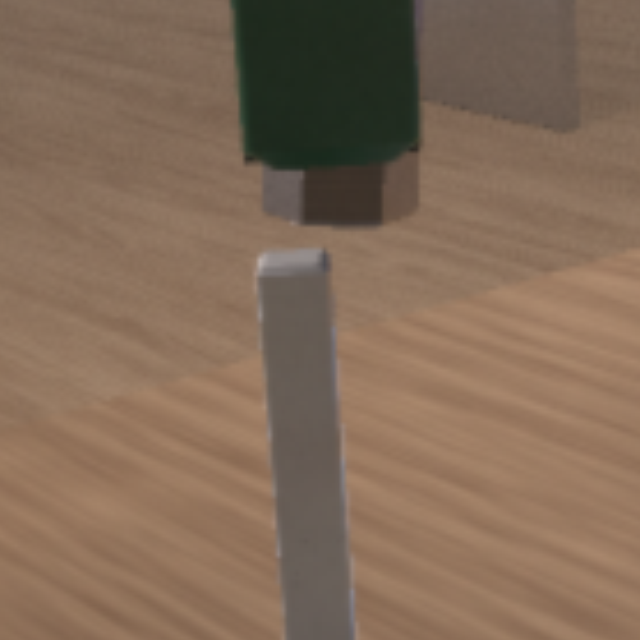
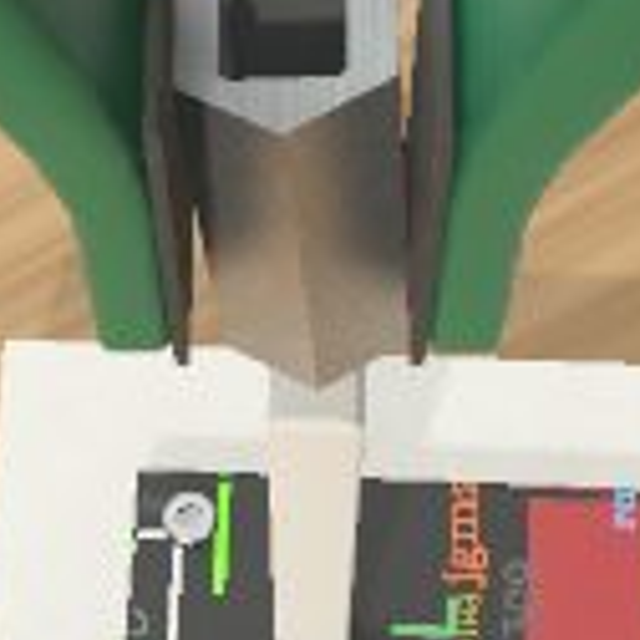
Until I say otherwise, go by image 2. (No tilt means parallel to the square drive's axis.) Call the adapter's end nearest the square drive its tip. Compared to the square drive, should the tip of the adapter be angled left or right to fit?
Left.
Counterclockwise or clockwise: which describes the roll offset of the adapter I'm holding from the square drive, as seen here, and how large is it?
Counterclockwise, 2°.
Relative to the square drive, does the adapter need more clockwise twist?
Yes.
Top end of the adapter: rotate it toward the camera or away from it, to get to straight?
Toward
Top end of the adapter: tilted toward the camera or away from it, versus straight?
Away
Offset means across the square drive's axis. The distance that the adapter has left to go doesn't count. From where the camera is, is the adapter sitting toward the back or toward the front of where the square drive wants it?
back
